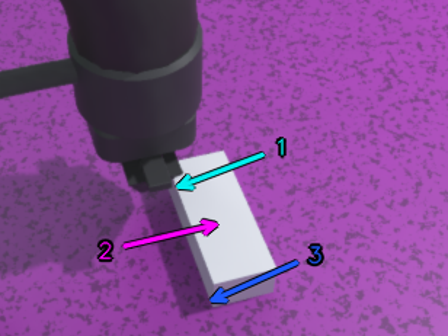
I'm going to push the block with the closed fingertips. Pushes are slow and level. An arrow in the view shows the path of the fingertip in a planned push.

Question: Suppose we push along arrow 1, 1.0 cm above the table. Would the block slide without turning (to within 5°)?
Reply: No.
